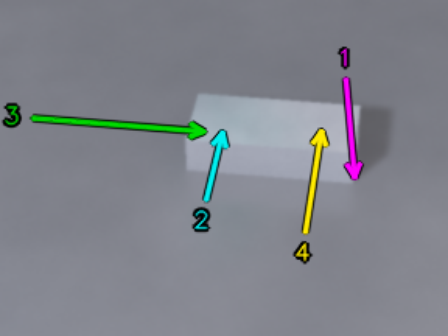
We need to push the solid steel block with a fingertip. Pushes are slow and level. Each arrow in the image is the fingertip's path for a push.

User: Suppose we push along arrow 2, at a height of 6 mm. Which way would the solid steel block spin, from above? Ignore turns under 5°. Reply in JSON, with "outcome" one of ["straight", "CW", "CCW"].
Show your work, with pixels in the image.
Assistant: The push goes from (206, 199) to (222, 132).
In the image, it goes mostly up.
The center of mass is at (274, 137).
The push's line passes left of the center of mass.
Pushing up, left of the center of mass, turns it clockwise.
Answer: {"outcome": "CW"}
